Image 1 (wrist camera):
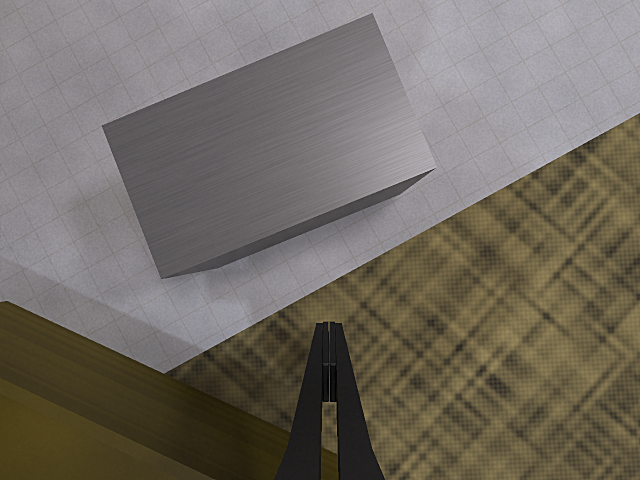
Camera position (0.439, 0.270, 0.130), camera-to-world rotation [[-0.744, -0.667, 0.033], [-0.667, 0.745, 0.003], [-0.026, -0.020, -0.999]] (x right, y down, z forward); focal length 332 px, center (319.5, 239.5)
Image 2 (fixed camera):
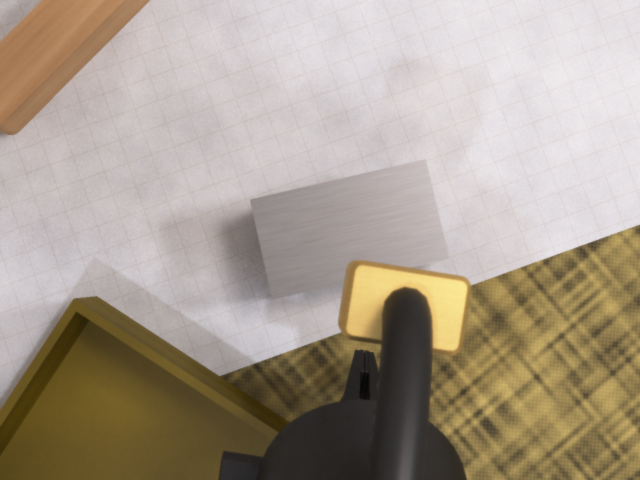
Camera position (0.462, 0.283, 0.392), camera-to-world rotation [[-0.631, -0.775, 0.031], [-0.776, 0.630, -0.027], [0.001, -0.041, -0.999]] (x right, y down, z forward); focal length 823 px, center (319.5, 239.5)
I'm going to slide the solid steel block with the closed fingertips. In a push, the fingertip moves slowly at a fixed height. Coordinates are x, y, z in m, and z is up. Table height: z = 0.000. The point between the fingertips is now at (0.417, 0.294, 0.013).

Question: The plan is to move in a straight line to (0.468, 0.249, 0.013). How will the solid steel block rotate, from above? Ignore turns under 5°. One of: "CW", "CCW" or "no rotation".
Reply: CCW

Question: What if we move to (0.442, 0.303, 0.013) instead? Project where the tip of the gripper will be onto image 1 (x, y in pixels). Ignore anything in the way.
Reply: (259, 310)

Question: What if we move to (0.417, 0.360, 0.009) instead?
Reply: (206, 471)
